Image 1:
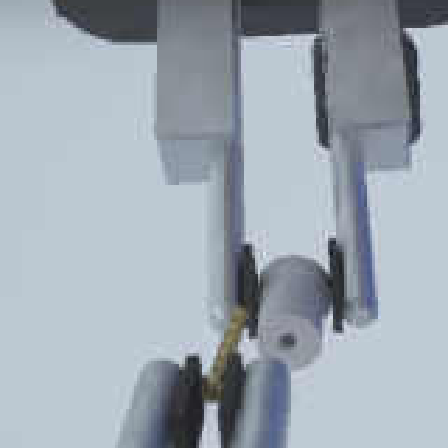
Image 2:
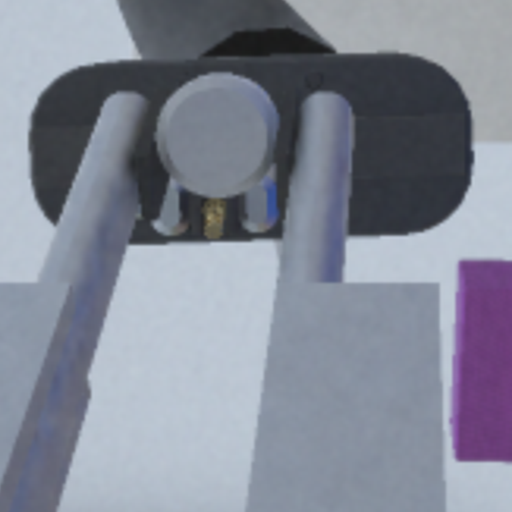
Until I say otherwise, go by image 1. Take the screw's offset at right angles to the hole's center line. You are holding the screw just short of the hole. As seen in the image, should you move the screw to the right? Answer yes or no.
Yes
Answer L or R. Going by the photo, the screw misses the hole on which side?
L
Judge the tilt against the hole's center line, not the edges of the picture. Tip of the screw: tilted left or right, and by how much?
Right by 4°
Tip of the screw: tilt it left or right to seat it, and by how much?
Left by 4°
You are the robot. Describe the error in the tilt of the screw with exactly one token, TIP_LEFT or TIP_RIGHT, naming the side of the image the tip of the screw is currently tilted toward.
TIP_RIGHT
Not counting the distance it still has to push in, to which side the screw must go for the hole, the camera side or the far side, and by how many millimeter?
To the far side, 19.7 mm.
